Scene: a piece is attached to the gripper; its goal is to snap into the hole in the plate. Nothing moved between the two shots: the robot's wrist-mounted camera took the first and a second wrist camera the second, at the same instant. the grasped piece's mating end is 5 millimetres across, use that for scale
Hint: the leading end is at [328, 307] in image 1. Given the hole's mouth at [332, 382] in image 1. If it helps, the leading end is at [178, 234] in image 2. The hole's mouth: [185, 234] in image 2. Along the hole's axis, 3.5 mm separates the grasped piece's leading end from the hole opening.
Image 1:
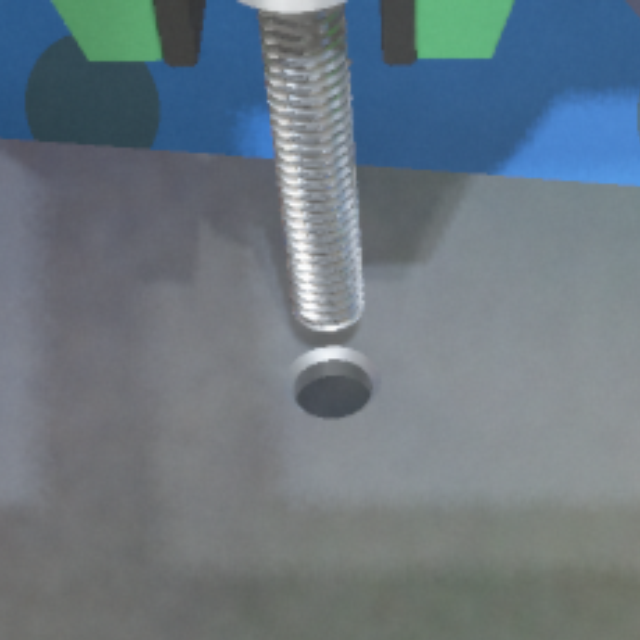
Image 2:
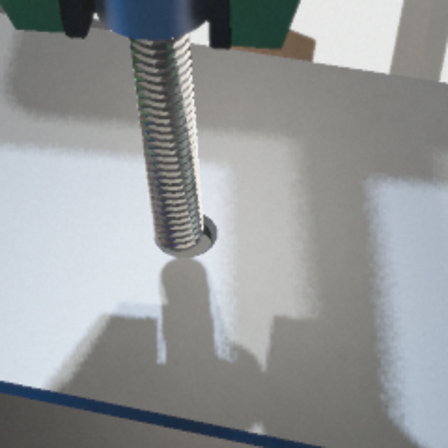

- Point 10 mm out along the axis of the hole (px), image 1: [321, 272]
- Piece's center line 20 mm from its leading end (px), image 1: [304, 44]
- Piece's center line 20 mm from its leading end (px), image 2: [161, 60]
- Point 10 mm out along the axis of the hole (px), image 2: [178, 159]
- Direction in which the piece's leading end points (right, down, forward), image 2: [0.01, 0.51, 0.86]
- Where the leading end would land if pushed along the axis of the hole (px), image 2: [181, 259]
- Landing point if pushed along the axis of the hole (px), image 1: [331, 344]

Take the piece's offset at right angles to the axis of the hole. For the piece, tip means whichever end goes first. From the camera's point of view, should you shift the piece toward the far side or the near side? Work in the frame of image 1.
The near side

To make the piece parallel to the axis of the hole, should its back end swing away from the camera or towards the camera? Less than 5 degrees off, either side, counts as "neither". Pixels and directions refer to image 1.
neither

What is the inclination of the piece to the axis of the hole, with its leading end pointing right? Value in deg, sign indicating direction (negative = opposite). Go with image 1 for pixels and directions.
0

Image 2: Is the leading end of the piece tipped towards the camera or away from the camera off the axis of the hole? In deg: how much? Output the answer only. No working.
0 degrees

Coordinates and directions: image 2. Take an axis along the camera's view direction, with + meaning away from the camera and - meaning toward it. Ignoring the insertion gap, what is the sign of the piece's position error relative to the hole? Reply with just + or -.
-

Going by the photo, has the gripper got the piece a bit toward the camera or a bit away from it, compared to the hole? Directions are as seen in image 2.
A bit toward the camera, 3.5 mm.
